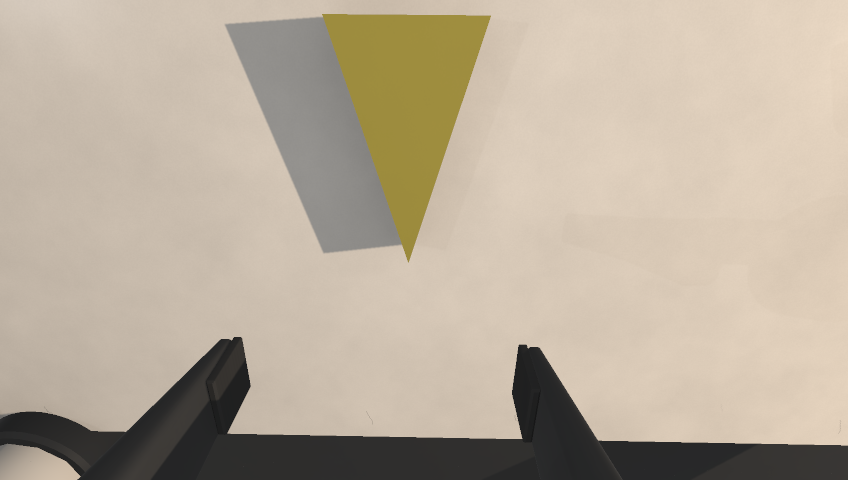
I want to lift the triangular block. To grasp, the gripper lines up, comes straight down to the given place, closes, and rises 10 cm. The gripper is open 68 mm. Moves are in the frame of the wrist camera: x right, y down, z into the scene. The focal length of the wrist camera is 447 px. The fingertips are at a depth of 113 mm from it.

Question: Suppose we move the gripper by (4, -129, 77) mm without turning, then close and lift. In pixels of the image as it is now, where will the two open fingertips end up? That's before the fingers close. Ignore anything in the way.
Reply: (328, 10) and (488, 14)

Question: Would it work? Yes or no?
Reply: No

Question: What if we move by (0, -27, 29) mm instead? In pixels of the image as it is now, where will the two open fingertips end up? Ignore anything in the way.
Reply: (283, 250) and (496, 256)

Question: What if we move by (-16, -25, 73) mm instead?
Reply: (279, 253) and (441, 257)
